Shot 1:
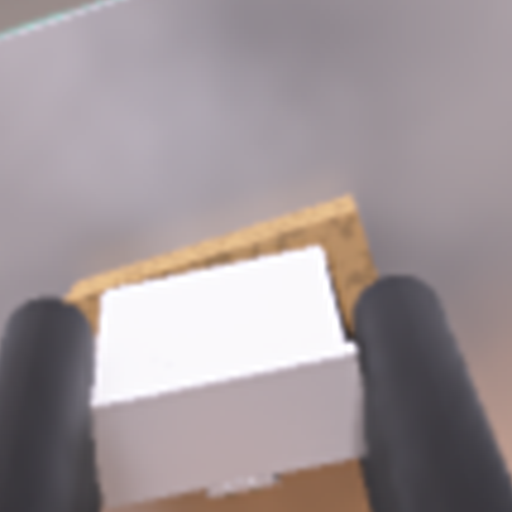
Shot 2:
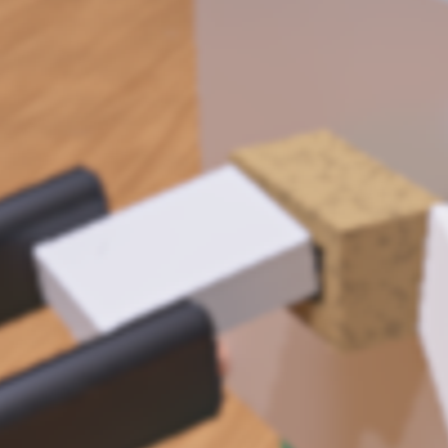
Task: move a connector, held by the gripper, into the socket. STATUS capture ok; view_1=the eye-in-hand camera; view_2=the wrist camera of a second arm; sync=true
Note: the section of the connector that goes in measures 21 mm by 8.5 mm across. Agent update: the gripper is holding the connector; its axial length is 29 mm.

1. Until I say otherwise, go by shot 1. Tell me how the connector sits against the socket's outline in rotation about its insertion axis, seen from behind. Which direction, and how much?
Clockwise, 6 degrees
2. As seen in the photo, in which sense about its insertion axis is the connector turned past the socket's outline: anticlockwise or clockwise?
clockwise
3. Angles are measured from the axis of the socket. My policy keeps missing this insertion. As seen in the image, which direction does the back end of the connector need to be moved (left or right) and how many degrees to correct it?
Left, 3 degrees
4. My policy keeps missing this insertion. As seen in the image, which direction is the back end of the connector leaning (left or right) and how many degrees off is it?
Right, 3 degrees
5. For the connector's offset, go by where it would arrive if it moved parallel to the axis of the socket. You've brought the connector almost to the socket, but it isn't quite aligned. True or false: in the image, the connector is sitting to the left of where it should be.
True
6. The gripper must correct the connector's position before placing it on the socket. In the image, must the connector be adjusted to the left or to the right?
To the right
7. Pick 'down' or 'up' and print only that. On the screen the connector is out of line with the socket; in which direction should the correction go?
down
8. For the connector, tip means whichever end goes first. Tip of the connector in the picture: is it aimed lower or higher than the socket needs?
higher
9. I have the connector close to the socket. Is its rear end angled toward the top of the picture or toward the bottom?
Bottom
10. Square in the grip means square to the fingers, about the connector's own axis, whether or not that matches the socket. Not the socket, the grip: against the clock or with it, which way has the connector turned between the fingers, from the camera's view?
against
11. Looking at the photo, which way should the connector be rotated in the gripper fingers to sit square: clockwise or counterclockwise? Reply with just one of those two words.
clockwise
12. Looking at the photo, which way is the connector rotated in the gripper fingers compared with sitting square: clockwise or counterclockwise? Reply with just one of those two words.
counterclockwise
